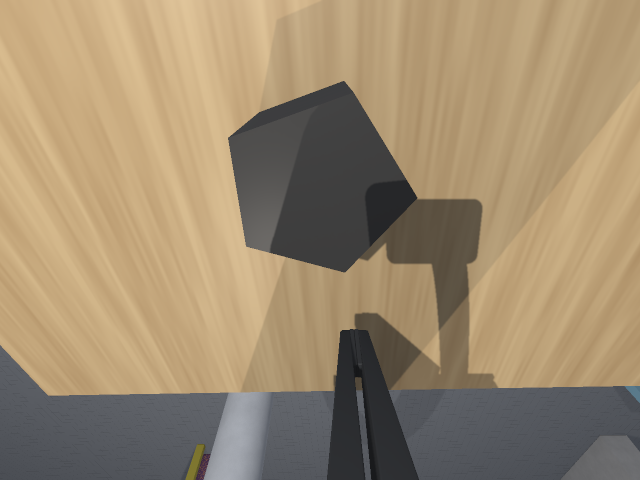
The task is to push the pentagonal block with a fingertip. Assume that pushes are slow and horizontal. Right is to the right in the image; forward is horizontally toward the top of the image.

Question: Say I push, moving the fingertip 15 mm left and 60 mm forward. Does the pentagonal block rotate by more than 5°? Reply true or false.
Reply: false

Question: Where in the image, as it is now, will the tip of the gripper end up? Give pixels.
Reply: [322, 217]

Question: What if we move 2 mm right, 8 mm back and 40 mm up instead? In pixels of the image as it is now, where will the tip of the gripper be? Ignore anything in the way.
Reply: [368, 440]

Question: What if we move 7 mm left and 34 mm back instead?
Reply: [336, 379]

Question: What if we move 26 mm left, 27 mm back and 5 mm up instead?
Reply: [298, 380]
